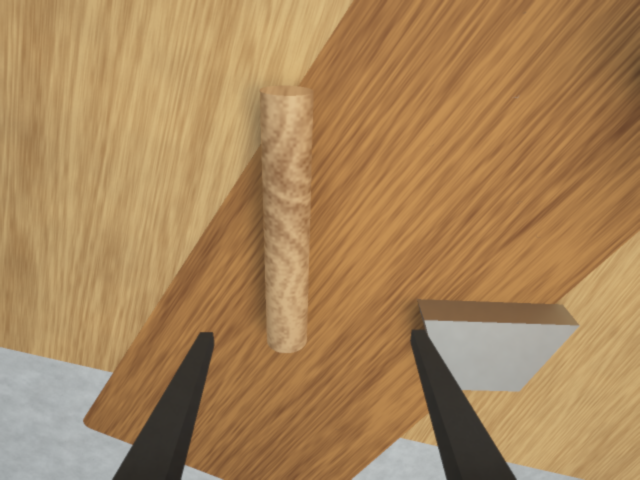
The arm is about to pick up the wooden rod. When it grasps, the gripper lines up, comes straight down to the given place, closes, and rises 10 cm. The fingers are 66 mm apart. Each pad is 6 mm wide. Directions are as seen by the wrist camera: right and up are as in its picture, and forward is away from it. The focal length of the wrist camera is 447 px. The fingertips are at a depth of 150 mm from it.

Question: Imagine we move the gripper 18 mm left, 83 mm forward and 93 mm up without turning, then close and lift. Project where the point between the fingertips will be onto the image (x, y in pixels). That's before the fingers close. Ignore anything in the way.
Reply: (281, 123)

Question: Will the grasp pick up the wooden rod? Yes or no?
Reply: Yes

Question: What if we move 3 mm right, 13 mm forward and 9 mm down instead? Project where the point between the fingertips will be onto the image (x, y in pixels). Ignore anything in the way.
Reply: (322, 352)

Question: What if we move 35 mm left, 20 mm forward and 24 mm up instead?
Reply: (221, 260)
